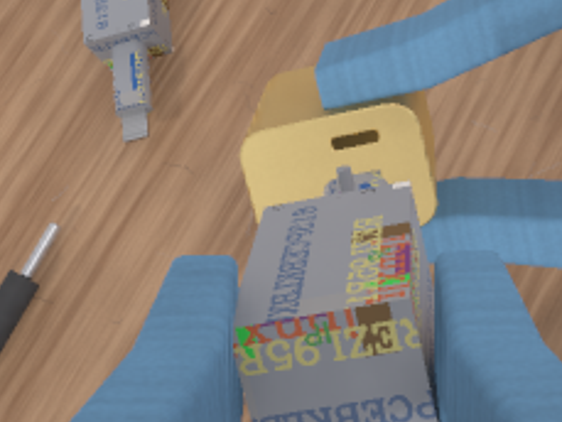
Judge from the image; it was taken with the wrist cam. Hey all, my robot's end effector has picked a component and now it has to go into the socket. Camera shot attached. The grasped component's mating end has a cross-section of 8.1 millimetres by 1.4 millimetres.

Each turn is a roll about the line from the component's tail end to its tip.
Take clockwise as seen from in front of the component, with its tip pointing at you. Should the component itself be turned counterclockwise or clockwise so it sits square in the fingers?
counterclockwise
